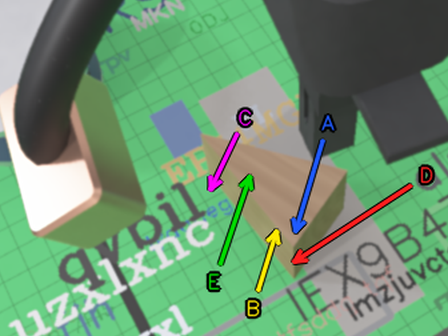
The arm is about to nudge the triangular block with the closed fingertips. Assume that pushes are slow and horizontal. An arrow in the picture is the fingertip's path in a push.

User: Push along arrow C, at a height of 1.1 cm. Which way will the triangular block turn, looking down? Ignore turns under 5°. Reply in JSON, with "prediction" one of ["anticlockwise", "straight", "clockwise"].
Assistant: {"prediction": "anticlockwise"}
